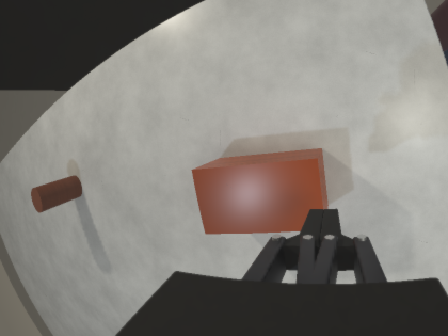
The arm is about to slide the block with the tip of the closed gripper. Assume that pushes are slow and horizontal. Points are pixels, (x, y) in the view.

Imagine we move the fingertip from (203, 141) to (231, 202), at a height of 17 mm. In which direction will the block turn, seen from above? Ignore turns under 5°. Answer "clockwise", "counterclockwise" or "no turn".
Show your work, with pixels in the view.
In the view, it goes mostly down.
The center of mass is at (264, 189). Projected to the push's height, it's at (268, 186).
The push's line passes left of the center of mass.
Pushing down, left of the center of mass, turns it counterclockwise.
Answer: counterclockwise
